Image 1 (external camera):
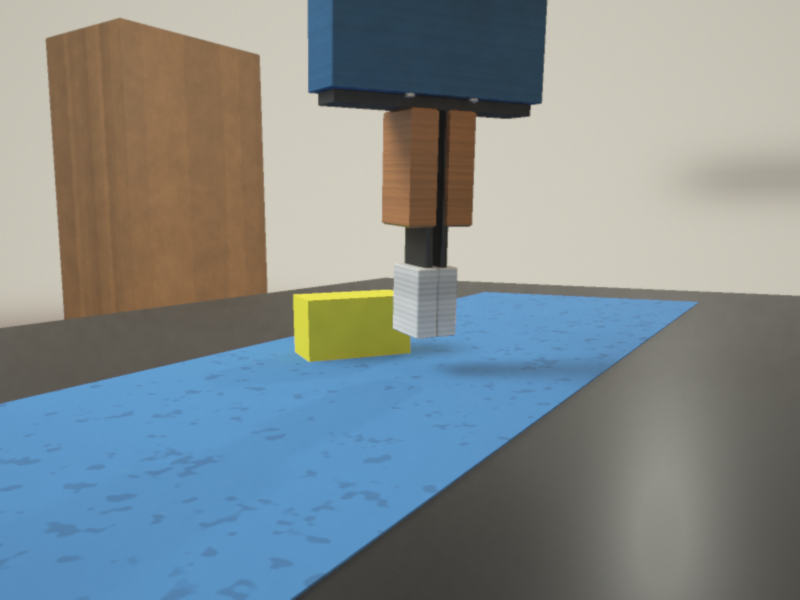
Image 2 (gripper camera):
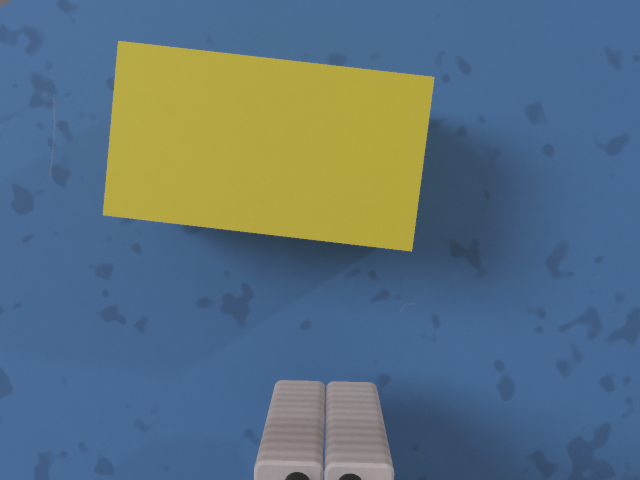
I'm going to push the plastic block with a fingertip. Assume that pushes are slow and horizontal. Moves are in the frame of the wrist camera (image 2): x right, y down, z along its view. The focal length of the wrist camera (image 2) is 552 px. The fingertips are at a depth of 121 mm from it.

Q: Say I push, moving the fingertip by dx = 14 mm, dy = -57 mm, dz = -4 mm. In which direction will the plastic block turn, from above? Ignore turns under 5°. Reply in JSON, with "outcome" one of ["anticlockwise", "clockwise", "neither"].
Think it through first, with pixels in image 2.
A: The push goes from [324, 438] to [393, 177].
In image 2, it goes mostly up.
The center of mass is at [275, 154].
The push's line passes right of the center of mass.
Pushing up, right of the center of mass, turns it counterclockwise.
Answer: {"outcome": "anticlockwise"}
